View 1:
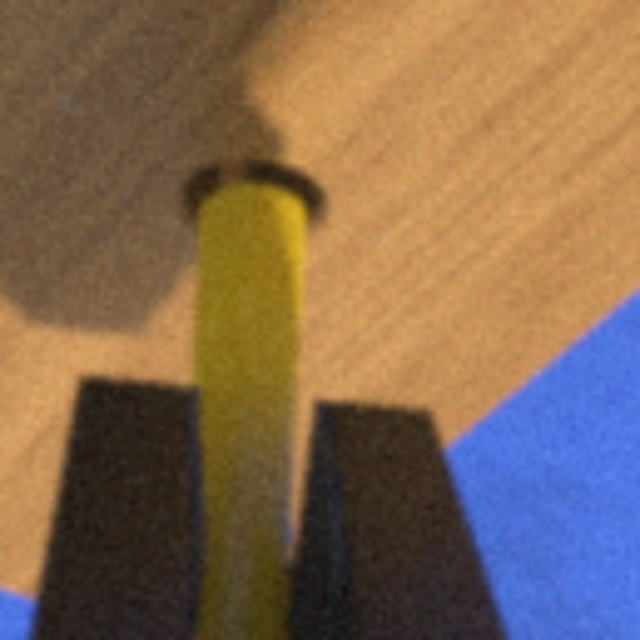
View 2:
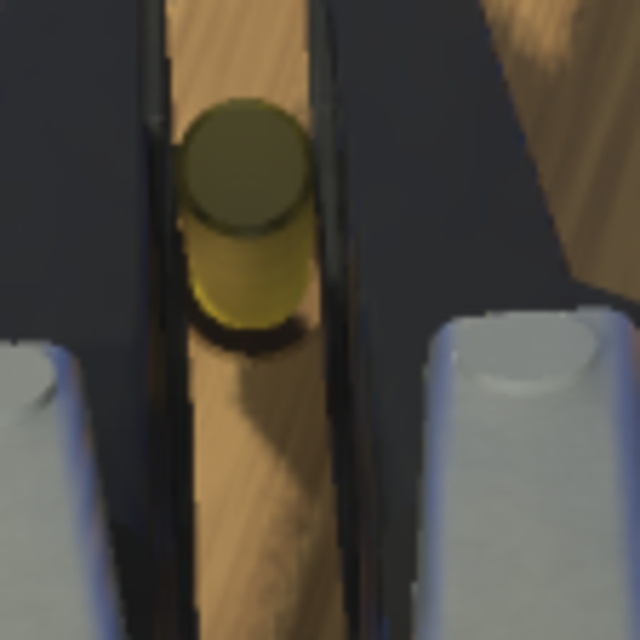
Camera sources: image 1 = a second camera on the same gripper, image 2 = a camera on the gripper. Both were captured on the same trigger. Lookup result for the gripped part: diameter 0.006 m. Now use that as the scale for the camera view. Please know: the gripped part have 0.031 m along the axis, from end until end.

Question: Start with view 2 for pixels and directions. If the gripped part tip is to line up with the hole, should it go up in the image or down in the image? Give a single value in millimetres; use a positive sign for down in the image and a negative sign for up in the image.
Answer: 0.2
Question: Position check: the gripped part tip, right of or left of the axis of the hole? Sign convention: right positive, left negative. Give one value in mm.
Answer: -0.1
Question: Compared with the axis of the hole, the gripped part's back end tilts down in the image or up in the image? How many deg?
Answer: 0.0°
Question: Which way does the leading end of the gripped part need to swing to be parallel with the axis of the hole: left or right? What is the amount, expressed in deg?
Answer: 0.0°
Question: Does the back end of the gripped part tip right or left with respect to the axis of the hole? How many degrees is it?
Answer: 0.0°
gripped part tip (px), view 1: (253,209)
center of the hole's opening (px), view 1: (252,205)
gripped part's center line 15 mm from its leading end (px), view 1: (240,438)
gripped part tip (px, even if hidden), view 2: (251,270)
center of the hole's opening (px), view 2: (253,274)
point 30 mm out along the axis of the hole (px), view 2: (247,176)
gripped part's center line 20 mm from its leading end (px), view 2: (247,207)
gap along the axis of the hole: 0.2 mm
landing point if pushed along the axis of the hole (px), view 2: (251,270)
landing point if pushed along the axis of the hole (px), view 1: (253,207)
